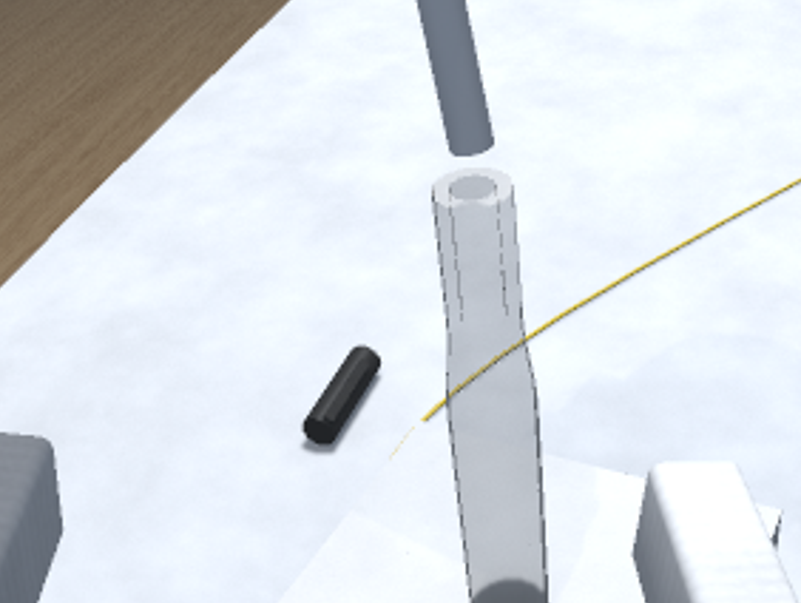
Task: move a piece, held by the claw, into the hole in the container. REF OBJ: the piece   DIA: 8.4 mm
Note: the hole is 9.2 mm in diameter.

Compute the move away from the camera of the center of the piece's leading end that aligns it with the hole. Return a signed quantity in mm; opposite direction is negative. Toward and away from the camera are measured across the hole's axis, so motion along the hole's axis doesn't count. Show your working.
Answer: Tip at x=471, y=146, hole at x=472, y=187
Gap along the axis ≈ 11.1 mm
Pushed straight in, it lands at x=476, y=198
Its miss has a component of 10.6 px nearer to the camera
Scale that way ≈ 2.73 px/mm
Offset = 10.6 / 2.73 = 3.9 mm
So: 3.9
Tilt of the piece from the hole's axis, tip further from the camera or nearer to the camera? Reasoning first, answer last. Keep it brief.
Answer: If it were straight, the piece would be seen about 61° from end-on
It's seen about 66° from end-on
Its tail end leans 66 - 61 = 5° further from the camera, so its tip points nearer to the camera
So: nearer
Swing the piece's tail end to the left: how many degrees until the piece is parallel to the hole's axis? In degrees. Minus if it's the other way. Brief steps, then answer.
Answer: Tip at x=471, y=146
20 mm back along its center line: x=450, y=44
If it were straight, that would be at x=462, y=45
The difference has a component of 11.7 px to the left
At about 5.7 px/mm, that's 11.7 / 5.7 = 2.1 mm
Its tail end leans asin(2.1 / 20) = 6° that way, so its tip points to the right
So: -6
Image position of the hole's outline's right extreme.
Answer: x=496, y=185
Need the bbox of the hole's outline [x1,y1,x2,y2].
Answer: [448, 175, 496, 200]
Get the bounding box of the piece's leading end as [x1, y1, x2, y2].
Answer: [449, 135, 494, 156]
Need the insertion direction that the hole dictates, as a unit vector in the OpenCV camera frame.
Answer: [0.10, 0.90, 0.43]
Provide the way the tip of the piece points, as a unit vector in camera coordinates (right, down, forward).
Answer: [0.21, 0.91, 0.35]
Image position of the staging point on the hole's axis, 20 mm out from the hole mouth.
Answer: x=463, y=93
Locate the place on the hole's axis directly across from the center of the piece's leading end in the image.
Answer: x=467, y=136
